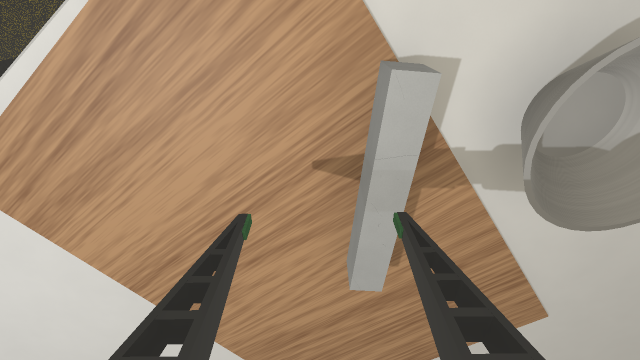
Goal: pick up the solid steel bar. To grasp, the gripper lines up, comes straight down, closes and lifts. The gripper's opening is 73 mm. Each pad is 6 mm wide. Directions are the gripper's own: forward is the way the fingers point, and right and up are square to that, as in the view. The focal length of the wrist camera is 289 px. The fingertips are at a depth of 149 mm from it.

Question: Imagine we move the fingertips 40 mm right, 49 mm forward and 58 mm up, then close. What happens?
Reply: It swings in the fingers, since they grip too far from its center of mass.
